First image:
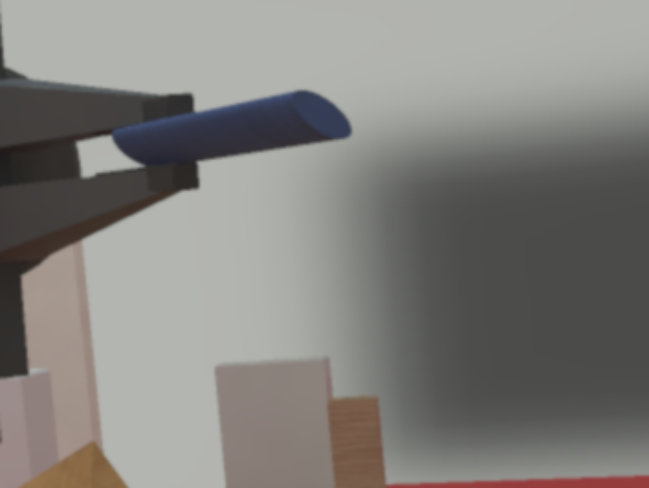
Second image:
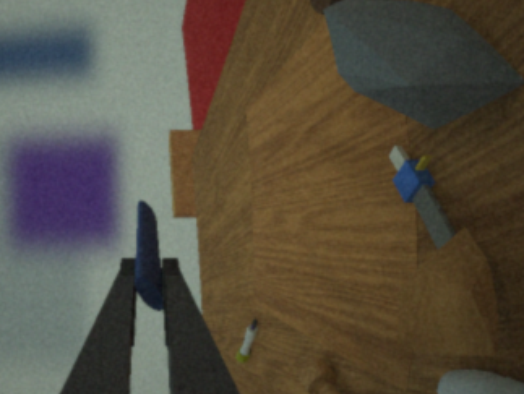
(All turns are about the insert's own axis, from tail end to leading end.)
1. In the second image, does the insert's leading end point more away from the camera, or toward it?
Away
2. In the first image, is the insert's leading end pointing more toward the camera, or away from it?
Toward
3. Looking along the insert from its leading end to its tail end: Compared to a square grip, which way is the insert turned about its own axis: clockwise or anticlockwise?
Clockwise
